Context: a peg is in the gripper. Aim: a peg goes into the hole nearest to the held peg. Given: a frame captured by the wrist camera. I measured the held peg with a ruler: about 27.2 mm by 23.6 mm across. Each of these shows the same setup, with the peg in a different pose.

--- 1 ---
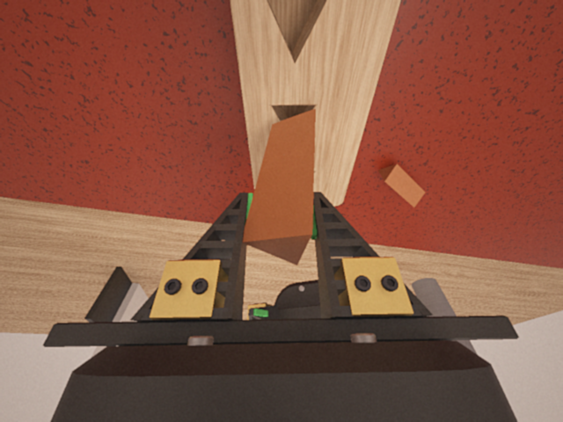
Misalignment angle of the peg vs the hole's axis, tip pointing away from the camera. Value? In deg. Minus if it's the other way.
-6
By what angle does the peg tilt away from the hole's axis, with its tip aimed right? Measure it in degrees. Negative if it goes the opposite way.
9
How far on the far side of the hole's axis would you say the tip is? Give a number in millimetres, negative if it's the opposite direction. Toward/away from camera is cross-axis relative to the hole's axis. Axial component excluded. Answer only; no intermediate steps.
1.6

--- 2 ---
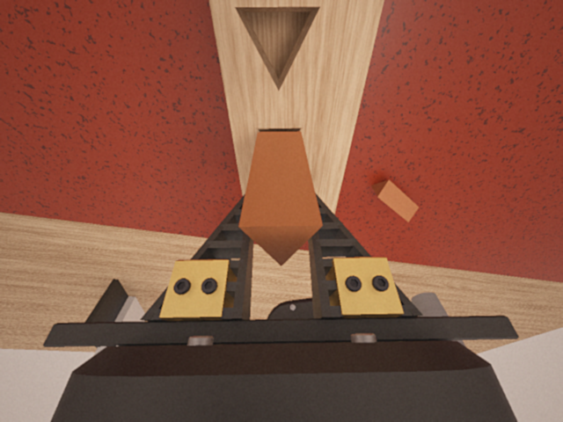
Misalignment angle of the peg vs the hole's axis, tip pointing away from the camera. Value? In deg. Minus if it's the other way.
0
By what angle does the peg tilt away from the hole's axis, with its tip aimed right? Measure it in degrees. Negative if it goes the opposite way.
0
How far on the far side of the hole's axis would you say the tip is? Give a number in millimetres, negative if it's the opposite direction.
0.0

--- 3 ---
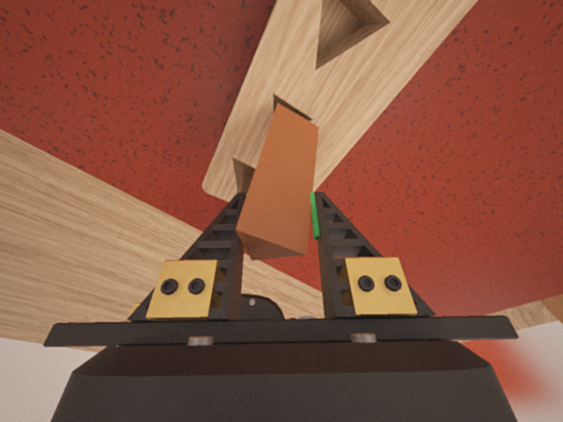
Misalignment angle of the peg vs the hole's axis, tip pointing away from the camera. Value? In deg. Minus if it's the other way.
-12
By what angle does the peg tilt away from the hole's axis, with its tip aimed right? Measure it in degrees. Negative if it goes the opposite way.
13
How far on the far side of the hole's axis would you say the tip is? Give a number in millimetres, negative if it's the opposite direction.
2.4

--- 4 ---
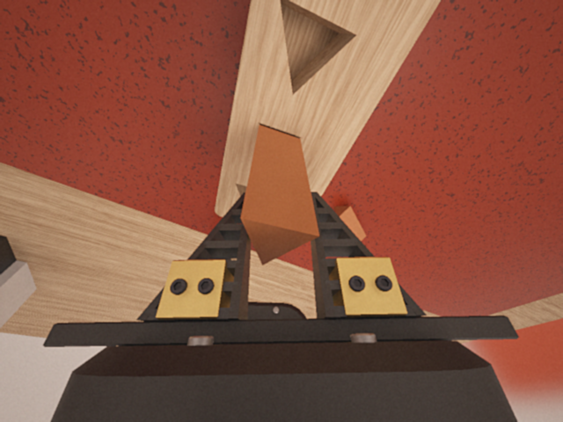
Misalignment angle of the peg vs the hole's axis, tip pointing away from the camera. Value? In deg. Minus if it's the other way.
0
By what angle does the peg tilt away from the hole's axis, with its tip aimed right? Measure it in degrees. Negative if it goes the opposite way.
0
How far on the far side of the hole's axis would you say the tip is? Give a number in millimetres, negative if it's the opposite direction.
0.1
